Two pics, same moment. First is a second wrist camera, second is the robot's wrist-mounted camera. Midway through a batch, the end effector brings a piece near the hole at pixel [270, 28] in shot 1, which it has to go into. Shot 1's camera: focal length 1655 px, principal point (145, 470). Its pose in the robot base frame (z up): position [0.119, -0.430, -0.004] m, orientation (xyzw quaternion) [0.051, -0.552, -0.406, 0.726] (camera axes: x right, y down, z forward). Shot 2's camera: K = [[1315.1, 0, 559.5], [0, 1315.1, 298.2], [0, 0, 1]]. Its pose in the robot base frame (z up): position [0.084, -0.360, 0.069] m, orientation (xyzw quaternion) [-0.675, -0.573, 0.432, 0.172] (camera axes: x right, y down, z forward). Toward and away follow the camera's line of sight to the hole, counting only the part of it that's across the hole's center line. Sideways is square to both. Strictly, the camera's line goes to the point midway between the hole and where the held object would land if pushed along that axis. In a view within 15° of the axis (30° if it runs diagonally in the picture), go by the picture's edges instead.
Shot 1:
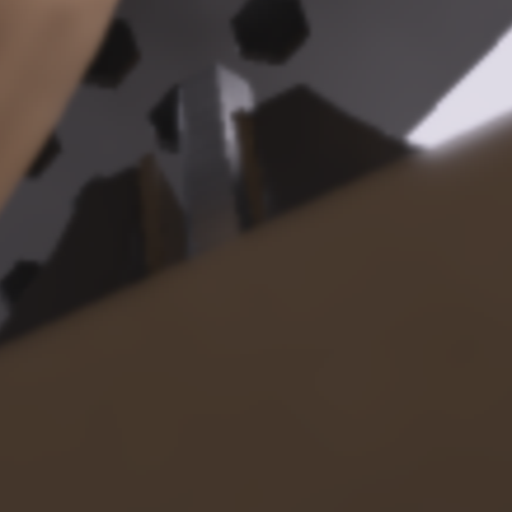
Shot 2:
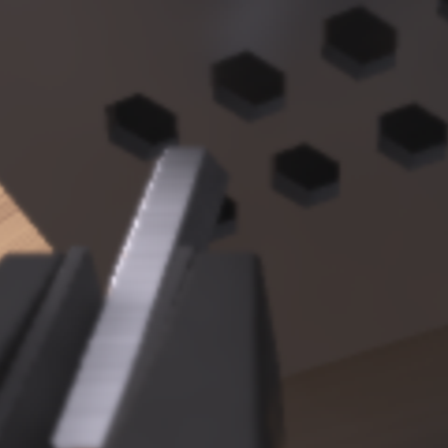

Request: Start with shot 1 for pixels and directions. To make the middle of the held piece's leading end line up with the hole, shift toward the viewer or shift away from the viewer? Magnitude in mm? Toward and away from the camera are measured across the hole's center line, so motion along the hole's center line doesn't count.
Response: Toward, 1.3 mm

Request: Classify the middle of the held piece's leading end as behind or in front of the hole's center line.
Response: Behind

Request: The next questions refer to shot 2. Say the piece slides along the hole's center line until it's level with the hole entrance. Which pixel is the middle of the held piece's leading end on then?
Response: (213, 124)

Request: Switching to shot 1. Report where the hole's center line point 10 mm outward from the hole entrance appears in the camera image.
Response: (286, 73)

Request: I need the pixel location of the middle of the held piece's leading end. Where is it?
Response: (213, 98)

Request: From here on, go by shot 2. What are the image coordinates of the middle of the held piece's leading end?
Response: (192, 174)

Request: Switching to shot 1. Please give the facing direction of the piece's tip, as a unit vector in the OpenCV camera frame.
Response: [-0.01, -0.56, 0.83]

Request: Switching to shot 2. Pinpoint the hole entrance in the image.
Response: (142, 128)

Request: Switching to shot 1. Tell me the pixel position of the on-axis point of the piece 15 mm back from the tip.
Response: (223, 184)

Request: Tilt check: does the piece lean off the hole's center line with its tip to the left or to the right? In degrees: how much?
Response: Right, 3°

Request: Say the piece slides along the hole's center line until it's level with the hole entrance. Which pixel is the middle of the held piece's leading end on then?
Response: (205, 66)

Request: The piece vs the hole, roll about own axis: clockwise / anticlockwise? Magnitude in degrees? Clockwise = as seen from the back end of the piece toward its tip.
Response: Clockwise, 23°

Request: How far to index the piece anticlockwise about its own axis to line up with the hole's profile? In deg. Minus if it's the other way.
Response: +23

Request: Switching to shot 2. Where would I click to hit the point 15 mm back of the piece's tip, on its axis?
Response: (148, 302)

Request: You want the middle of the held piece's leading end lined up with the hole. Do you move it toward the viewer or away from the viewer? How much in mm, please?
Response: Away, 3.2 mm
